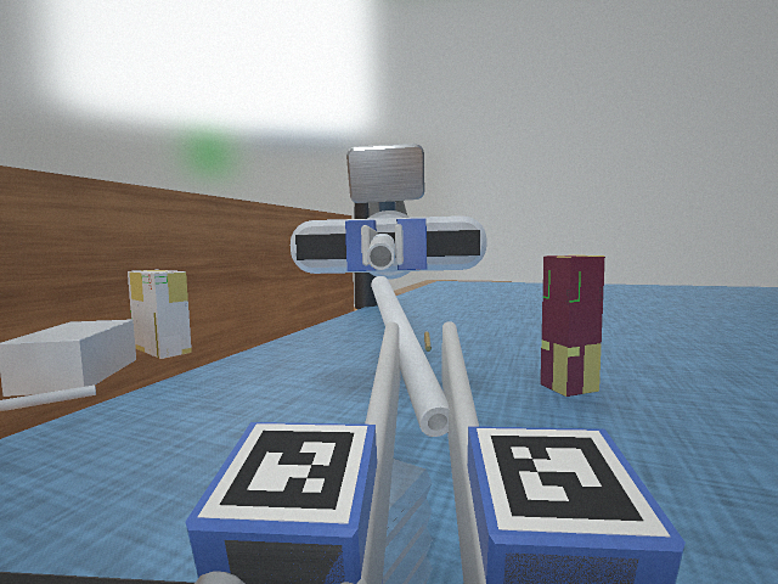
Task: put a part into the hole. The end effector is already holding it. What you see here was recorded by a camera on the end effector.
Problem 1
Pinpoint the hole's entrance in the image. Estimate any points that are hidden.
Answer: (380, 256)
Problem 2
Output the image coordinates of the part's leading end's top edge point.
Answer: (380, 275)
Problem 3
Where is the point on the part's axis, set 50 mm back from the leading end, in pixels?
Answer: (401, 335)
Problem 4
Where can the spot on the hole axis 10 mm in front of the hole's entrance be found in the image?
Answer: (379, 262)
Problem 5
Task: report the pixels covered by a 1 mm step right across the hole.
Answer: 2.4
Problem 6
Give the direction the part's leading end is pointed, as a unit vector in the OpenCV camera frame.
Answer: [-0.14, -0.32, 0.94]
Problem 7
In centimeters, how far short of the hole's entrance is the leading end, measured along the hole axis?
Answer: Unclear when looking along the axis: about 0.00 to 1.20 cm. A side view would help.
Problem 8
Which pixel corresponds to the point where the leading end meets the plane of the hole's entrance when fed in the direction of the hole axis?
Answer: (380, 283)
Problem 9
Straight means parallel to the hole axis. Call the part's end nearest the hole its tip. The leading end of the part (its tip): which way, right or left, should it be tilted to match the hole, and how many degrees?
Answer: Right, 10°
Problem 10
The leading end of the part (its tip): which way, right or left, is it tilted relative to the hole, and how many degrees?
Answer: Left, 10°
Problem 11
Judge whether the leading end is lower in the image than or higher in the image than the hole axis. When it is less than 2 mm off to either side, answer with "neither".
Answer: Lower
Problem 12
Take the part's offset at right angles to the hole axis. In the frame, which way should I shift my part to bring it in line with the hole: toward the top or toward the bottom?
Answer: top
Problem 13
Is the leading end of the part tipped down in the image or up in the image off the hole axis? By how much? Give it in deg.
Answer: Up, 1 degree
